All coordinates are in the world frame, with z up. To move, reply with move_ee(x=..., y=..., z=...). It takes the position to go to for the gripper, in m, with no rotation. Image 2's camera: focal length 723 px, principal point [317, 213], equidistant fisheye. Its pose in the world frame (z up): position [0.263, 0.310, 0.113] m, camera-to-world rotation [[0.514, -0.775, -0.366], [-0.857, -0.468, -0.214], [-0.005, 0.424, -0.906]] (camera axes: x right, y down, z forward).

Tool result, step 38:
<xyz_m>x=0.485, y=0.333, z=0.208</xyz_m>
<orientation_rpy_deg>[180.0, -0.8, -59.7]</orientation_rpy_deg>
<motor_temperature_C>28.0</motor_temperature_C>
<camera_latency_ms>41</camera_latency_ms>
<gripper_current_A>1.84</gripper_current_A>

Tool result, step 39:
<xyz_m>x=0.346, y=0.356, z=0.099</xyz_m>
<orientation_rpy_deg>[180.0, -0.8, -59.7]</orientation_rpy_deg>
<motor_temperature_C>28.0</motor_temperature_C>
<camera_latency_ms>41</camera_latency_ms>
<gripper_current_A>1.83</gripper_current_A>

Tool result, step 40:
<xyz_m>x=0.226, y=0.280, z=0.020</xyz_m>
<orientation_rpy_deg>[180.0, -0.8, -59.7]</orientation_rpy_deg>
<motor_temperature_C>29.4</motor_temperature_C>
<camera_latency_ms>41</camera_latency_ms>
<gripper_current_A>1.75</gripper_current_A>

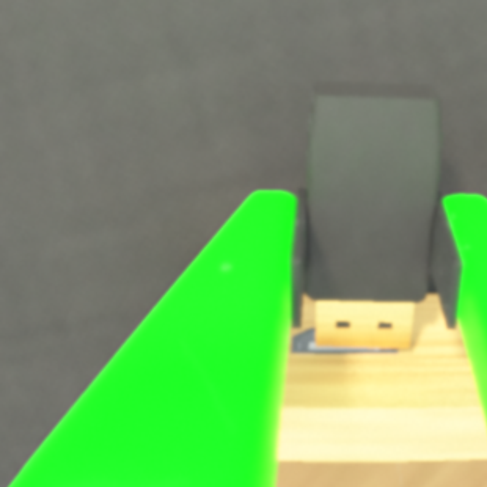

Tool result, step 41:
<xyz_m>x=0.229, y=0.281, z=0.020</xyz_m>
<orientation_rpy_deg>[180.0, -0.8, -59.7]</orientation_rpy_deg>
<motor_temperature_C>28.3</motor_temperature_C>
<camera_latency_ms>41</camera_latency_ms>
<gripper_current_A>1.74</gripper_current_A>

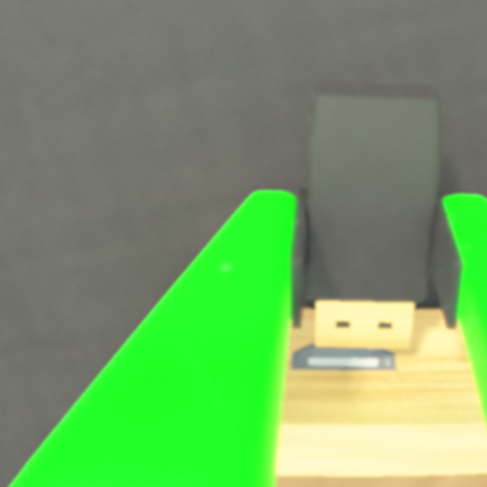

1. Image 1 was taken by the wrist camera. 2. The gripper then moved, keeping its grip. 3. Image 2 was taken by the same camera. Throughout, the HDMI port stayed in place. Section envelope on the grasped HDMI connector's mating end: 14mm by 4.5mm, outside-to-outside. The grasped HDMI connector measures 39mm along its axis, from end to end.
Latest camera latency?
41 ms

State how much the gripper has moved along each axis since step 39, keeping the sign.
x=-0.117, y=-0.075, z=-0.079

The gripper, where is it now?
x=0.229, y=0.281, z=0.020
